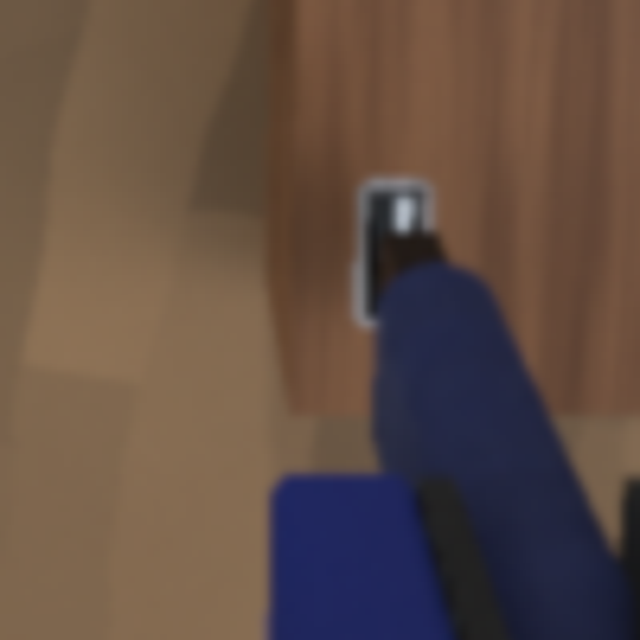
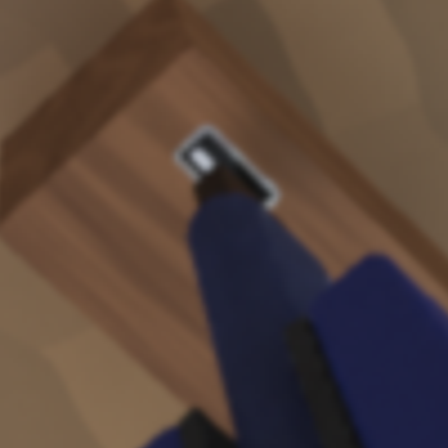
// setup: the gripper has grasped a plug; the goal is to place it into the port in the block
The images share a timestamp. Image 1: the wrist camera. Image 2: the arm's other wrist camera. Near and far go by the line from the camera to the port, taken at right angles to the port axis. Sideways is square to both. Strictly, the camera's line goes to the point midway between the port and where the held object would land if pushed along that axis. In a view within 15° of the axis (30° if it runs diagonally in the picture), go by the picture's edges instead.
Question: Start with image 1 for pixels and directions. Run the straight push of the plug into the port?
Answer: Yes. It's lined up and straight, so push it straight in.

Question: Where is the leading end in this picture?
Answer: [407, 295]

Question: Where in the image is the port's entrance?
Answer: [393, 254]

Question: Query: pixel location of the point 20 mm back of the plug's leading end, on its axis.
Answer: [453, 428]

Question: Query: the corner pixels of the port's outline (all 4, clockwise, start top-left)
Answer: [367, 188], [424, 188], [418, 319], [362, 319]

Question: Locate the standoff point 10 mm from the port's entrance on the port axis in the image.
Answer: [412, 309]

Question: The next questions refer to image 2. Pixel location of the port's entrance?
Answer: [227, 175]

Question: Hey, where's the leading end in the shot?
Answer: [239, 205]

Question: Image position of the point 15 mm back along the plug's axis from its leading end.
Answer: [262, 272]

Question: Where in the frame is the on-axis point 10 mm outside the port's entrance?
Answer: [240, 213]

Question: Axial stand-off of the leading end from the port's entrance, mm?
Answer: 8 mm

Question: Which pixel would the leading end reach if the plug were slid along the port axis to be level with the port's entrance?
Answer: [228, 175]

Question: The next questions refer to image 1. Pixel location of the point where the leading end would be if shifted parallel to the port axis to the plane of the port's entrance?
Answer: [391, 253]
